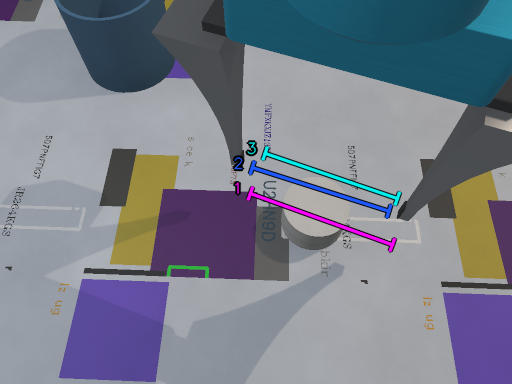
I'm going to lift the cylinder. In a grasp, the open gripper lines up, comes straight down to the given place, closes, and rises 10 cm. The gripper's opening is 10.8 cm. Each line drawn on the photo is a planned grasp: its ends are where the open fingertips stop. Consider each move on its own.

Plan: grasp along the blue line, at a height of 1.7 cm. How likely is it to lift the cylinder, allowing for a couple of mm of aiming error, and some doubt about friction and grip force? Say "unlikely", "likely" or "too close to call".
unlikely

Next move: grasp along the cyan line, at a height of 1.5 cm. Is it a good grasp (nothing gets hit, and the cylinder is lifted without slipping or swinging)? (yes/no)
no
